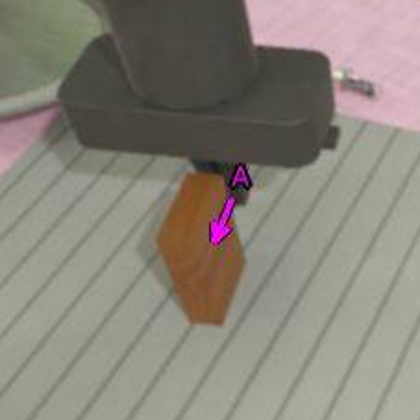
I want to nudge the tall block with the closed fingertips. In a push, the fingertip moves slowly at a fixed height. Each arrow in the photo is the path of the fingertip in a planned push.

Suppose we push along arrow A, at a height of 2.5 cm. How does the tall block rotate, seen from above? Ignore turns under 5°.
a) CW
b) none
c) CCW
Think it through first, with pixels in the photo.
The push goes from [231, 200] to [215, 240].
In the photo, it goes mostly down.
The center of mass is at [205, 251]. Projected to the push's height, it's at [207, 259].
The push's line passes through the center of mass.
Pushing down, through the center of mass, slides it with almost no turn.
Answer: b
